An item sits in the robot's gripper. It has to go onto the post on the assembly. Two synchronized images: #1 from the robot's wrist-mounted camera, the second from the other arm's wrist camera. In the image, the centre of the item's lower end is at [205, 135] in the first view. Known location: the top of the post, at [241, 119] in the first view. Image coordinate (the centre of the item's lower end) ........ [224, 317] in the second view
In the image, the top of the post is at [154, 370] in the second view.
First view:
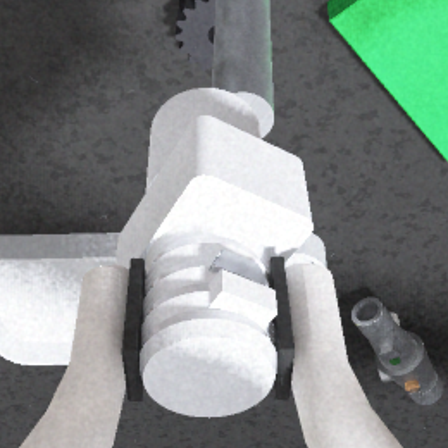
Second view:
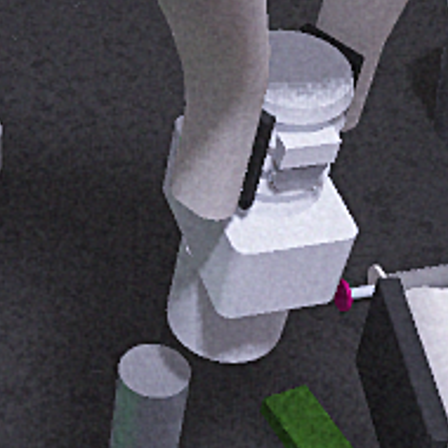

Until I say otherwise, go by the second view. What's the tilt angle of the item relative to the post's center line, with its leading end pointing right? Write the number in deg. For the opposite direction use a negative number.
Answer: -2
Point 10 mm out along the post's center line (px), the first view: [241, 149]
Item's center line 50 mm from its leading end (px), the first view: [208, 338]
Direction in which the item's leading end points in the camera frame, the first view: [-0.01, -0.69, 0.72]
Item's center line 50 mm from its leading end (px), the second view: [281, 105]
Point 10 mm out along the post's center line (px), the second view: [160, 333]
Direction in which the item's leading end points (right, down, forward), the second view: [-0.04, 0.65, 0.76]
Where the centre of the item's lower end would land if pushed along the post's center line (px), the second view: [212, 376]
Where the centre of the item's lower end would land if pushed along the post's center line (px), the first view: [208, 85]
